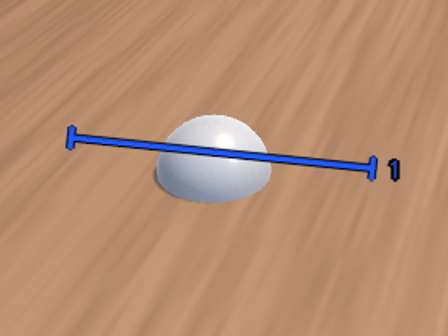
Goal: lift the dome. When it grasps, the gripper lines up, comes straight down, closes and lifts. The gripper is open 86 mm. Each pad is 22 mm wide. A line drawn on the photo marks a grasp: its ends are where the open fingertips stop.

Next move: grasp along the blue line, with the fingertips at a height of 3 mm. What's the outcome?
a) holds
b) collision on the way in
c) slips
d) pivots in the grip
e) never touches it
a
